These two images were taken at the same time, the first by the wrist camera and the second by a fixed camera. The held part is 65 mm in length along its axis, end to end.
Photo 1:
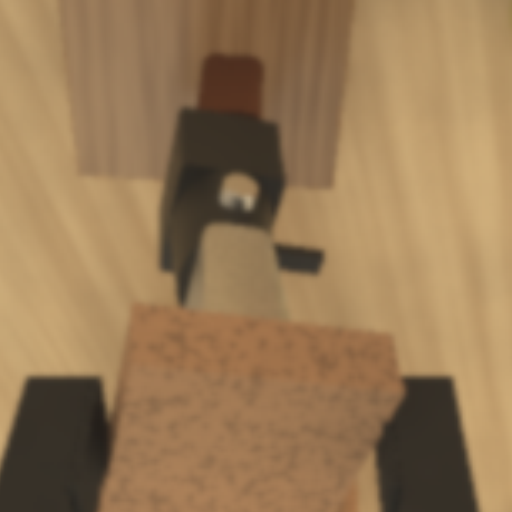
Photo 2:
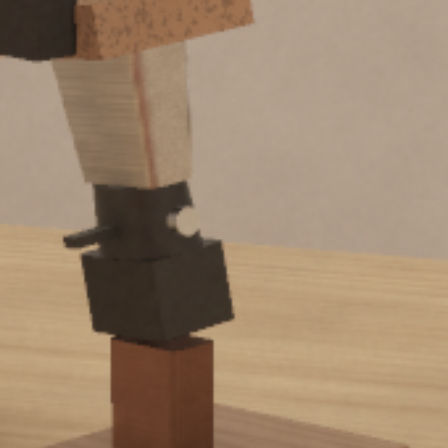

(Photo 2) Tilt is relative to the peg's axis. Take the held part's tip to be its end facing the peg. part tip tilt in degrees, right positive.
9
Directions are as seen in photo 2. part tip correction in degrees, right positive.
-9
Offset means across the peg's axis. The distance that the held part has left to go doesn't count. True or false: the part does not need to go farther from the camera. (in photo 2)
True
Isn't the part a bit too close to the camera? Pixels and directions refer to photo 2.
No
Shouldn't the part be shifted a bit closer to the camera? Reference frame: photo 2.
Yes
